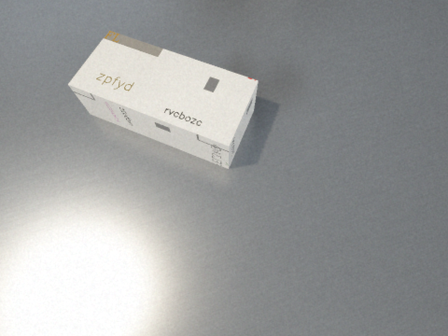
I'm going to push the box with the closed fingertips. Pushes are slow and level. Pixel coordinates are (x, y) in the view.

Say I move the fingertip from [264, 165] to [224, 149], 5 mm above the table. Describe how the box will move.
It slides along with almost no turn.
